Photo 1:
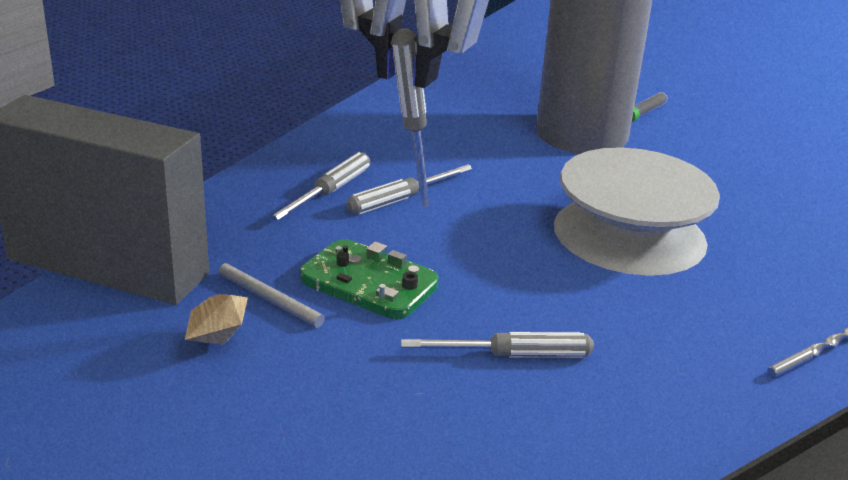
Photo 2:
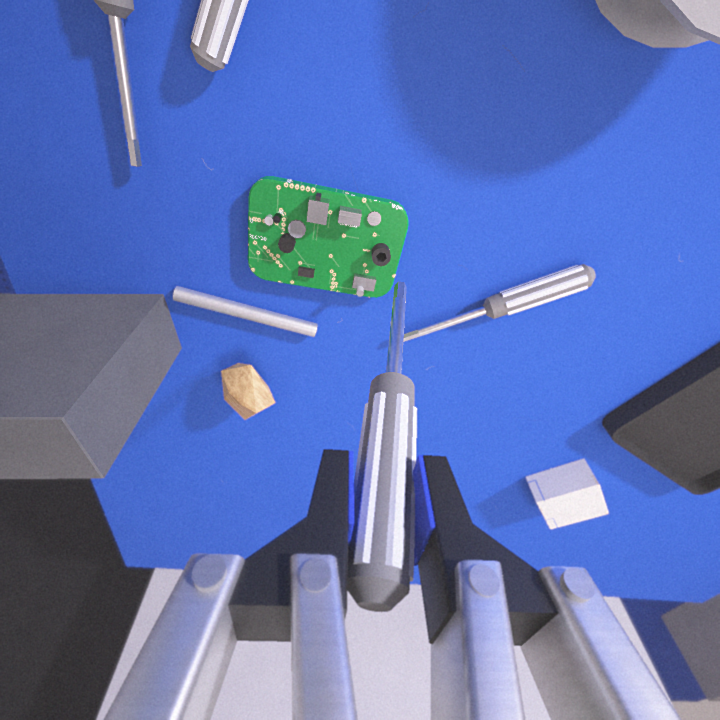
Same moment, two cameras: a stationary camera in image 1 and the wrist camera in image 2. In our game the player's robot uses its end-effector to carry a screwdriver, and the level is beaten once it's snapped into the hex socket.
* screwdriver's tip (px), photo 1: (425, 205)
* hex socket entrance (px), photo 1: (410, 276)
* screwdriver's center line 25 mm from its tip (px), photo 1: (420, 165)
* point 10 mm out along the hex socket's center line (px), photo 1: (411, 260)
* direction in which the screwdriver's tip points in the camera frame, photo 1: [0.11, 0.82, 0.56]
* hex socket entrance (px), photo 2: (381, 257)
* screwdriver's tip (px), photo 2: (400, 286)
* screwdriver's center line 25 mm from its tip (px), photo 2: (396, 330)
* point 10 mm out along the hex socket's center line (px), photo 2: (382, 266)
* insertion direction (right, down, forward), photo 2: [-0.02, -0.62, 0.79]
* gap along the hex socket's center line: 42.3 mm
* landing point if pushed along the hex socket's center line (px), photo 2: (391, 242)
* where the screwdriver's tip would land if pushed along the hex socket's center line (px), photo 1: (421, 271)
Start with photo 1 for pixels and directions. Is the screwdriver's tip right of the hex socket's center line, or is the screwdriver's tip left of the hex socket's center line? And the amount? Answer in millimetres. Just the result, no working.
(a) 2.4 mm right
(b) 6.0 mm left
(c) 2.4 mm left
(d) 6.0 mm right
d
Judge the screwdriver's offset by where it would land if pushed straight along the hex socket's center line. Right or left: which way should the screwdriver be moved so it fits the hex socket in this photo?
left
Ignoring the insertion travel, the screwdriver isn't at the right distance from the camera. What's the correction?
Bring it closer to the camera.
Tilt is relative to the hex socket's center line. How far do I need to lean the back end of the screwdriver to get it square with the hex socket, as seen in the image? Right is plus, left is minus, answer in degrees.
9.3°
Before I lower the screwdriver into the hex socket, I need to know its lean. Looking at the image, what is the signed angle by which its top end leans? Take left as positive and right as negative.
9.3°
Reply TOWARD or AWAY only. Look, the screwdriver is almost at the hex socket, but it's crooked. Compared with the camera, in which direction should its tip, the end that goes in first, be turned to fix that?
TOWARD
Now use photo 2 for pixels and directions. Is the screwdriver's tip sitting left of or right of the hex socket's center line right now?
right
